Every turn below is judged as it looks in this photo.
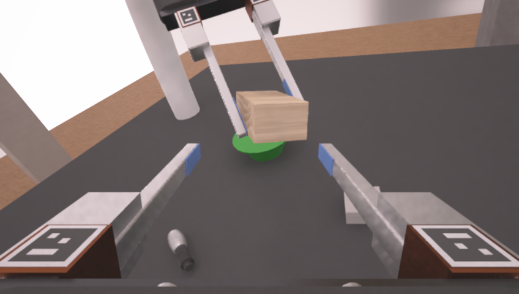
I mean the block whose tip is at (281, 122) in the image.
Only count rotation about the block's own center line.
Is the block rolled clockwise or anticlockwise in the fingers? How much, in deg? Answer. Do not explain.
17.8° clockwise
